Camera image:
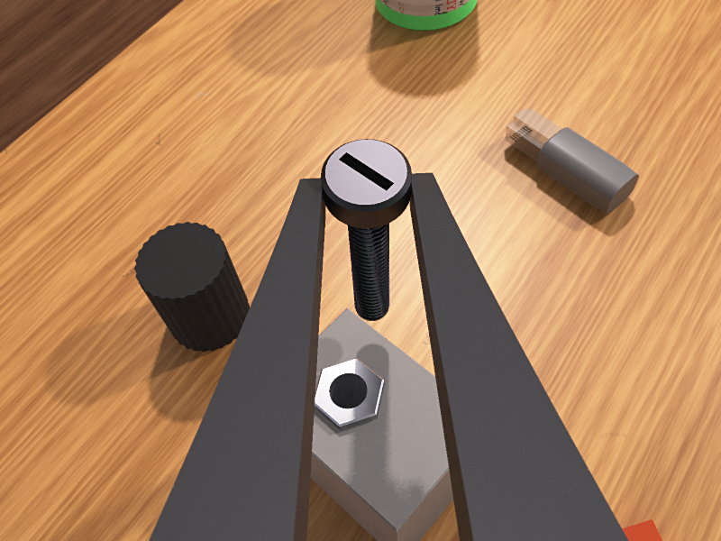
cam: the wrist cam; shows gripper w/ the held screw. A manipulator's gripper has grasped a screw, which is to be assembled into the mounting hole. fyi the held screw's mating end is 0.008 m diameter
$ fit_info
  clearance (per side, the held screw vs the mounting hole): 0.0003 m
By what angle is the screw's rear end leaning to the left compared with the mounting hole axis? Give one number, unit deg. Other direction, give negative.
-2

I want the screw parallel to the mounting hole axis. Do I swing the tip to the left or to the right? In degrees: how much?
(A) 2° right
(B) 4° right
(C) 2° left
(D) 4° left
A

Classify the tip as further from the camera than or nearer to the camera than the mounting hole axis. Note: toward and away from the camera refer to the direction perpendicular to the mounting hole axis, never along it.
further

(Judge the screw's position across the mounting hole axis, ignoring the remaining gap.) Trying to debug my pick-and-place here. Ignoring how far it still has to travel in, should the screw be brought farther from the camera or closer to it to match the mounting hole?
Closer

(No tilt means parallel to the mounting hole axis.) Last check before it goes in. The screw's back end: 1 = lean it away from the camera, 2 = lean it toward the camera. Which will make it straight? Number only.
1

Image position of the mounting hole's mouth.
[348, 390]

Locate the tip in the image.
[372, 306]

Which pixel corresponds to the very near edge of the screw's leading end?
[375, 321]

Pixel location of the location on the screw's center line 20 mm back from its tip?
[370, 261]

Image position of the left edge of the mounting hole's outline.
[329, 393]

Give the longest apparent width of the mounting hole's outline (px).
38

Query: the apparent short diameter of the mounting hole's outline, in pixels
35

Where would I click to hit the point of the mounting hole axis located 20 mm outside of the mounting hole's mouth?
[339, 350]

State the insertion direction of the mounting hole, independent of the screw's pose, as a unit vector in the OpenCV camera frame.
[0.08, 0.54, 0.84]

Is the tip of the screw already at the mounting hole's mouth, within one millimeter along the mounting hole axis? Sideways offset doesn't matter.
no

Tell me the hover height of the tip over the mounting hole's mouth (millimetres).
8.1

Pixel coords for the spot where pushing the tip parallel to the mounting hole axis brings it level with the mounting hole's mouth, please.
[374, 323]

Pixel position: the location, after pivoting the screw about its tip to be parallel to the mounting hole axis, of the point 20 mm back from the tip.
[365, 257]
